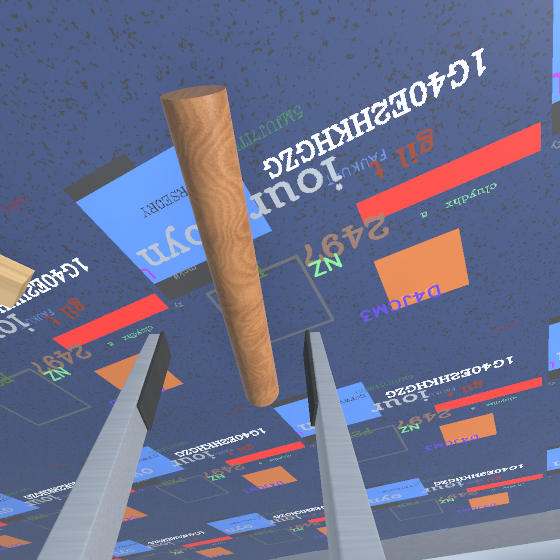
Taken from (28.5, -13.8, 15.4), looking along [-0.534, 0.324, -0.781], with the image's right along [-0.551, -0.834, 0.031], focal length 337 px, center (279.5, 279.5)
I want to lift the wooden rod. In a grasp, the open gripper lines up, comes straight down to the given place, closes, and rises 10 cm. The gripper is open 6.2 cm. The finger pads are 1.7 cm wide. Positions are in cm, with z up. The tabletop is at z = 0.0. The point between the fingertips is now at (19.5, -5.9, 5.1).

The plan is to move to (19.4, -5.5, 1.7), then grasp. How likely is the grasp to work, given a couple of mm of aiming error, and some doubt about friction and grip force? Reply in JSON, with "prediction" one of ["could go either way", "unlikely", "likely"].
{"prediction": "could go either way"}
